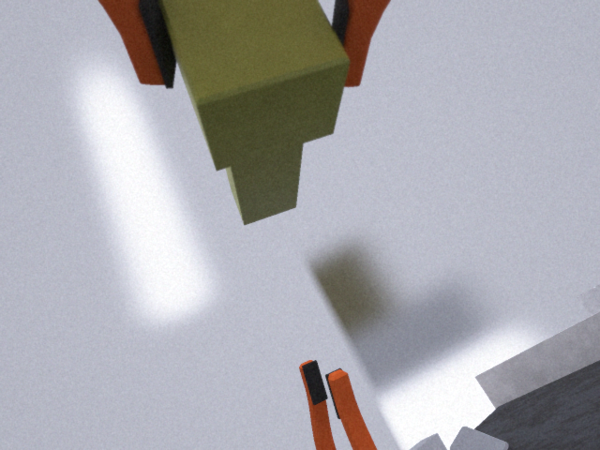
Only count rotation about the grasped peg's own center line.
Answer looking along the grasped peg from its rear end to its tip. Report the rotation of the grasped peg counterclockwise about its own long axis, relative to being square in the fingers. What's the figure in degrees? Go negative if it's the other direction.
20
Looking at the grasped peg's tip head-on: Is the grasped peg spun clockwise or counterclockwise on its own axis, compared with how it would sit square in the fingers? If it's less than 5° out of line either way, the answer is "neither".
Clockwise
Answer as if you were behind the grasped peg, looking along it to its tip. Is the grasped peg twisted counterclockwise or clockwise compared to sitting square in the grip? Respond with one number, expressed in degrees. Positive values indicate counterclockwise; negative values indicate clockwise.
20
